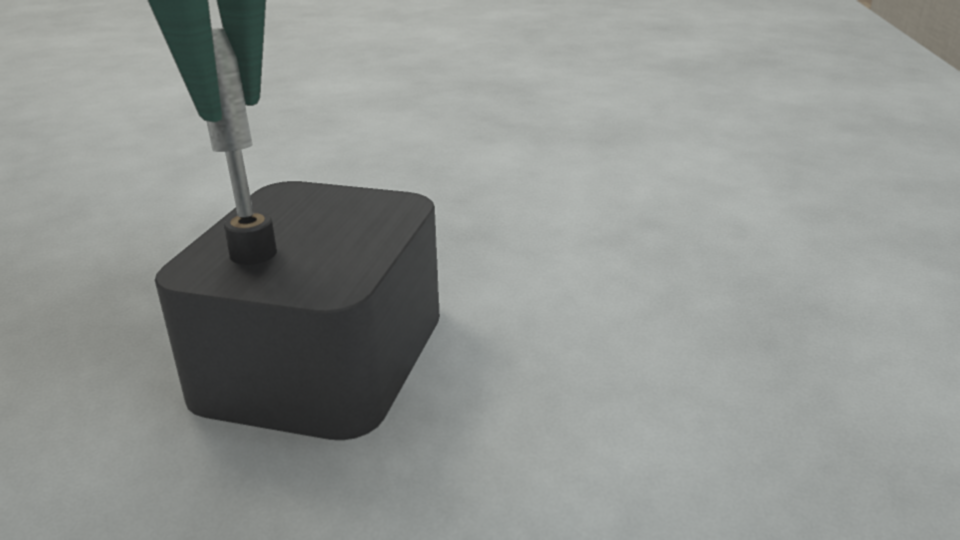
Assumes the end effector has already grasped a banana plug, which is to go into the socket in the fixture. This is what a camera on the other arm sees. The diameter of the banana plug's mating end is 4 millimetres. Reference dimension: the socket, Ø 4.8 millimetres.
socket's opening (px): (247, 220)
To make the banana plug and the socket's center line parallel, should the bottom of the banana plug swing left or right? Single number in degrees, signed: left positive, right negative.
1.1
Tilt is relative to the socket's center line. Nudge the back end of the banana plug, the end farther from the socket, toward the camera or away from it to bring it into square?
Toward the camera
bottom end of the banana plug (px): (246, 216)
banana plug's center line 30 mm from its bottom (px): (223, 98)
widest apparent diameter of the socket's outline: 19 px
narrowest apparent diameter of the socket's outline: 8 px
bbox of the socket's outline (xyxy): [238, 216, 257, 224]
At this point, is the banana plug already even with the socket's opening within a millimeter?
yes
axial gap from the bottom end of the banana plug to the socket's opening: 0.4 mm
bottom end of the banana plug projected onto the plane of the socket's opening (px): (246, 218)
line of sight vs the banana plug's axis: 74.8 deg
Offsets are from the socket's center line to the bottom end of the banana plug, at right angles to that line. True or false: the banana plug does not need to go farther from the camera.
True
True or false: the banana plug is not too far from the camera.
False
